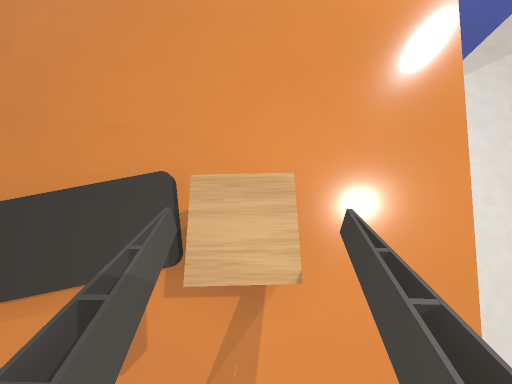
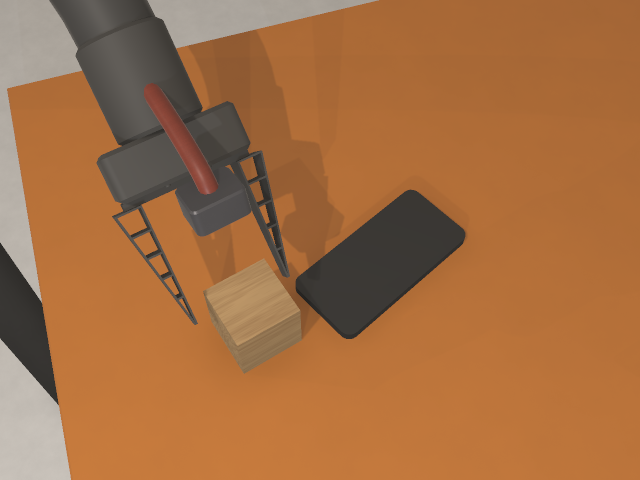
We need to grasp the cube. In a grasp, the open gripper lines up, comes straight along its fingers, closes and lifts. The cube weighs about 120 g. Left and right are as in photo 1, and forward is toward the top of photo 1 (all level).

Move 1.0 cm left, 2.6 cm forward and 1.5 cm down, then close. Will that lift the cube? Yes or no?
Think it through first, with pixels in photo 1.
Open fingertips: [172, 178] and [310, 179]
Their height above the table: 5.6 cm
Way in: clear.
The fingers overlap it by 1.3 cm from their tips.
Width at the pads: 5.8 cm
Once gripped, the pads press on it head-on.
Weight: about 120 g
Center of mass: [245, 231]
The pads can hold that.
Answer: Yes

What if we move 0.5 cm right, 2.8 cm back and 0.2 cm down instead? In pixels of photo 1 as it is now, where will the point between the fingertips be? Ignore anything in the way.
[270, 285]

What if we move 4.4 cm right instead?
[352, 220]

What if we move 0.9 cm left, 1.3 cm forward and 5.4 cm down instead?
[246, 214]

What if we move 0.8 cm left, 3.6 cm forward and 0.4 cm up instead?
[242, 149]

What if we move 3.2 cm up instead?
[258, 205]

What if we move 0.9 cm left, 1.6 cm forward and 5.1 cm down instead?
[246, 209]

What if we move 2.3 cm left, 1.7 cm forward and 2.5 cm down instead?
[220, 199]

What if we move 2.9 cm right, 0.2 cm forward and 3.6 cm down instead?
[303, 225]
